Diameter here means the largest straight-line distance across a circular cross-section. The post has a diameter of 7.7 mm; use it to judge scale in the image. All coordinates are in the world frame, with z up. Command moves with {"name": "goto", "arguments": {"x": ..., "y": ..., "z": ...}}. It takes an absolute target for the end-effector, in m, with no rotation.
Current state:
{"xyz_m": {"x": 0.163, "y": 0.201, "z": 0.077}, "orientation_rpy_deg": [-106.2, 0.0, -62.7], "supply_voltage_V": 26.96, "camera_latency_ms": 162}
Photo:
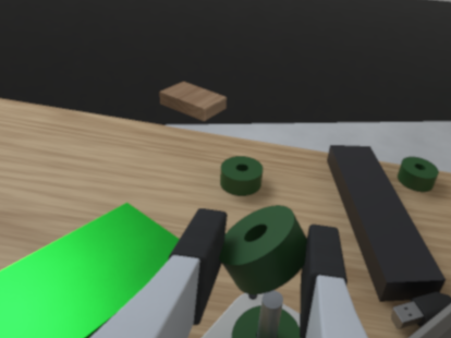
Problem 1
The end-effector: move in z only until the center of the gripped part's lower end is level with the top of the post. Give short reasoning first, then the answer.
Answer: Now at {"x": 0.163, "y": 0.201, "z": 0.077}
Move by {"x": 0.000, "y": 0.000, "z": -0.021}
x: 0.163 + 0.000 = 0.163
y: 0.201 + 0.000 = 0.201
z: 0.077 - 0.021 = 0.056
=> {"name": "goto", "arguments": {"x": 0.163, "y": 0.201, "z": 0.056}}
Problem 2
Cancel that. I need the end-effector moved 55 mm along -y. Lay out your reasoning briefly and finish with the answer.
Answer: Now at {"x": 0.163, "y": 0.201, "z": 0.077}
Move by {"x": 0.000, "y": -0.055, "z": 0.000}
x: 0.163 + 0.000 = 0.163
y: 0.201 - 0.055 = 0.146
z: 0.077 + 0.000 = 0.077
=> {"name": "goto", "arguments": {"x": 0.163, "y": 0.146, "z": 0.077}}
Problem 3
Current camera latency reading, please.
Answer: 162 ms
